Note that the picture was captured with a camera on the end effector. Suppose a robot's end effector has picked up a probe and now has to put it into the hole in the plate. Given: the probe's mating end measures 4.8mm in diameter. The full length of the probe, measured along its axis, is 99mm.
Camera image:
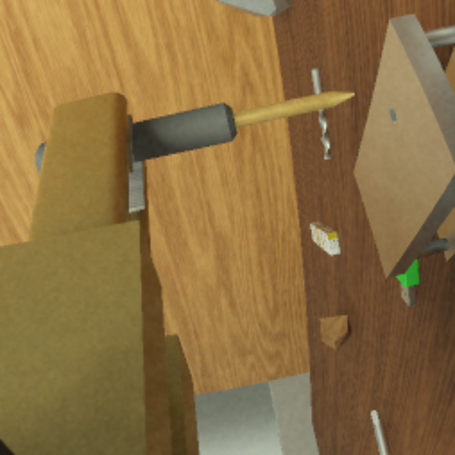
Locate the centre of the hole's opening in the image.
(393, 114)
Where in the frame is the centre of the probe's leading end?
(354, 93)
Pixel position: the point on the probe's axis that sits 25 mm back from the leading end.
(274, 111)
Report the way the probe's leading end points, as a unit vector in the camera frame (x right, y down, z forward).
[0.96, -0.21, -0.20]
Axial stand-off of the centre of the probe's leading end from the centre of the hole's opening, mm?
9.8 mm
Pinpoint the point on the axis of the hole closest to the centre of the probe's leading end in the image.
(363, 122)
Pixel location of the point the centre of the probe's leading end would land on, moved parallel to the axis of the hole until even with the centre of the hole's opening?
(384, 86)
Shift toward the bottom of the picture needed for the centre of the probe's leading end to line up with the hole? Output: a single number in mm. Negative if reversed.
8.7
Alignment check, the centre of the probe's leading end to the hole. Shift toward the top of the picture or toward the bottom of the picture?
Down
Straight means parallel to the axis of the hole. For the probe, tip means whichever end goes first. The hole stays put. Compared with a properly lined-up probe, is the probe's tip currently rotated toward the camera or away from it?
The tip is rotated 3.3° toward the camera.
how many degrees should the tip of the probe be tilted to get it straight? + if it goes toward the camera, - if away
-3.3°
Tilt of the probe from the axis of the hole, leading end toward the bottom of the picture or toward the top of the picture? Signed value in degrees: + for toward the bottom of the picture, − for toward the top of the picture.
0.4
